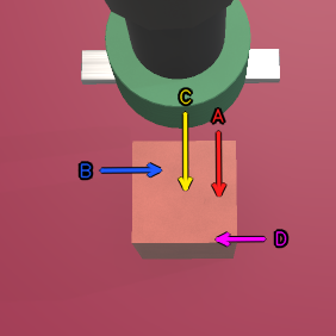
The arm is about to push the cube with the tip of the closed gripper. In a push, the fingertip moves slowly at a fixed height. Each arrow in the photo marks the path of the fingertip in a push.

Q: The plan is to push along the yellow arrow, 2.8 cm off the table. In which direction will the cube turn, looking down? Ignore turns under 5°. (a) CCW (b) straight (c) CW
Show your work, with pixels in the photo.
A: The push goes from (185, 113) to (185, 188).
In the photo, it goes mostly down.
The center of mass is at (186, 203).
The push's line passes through the center of mass.
Pushing down, through the center of mass, slides it with almost no turn.
Answer: b
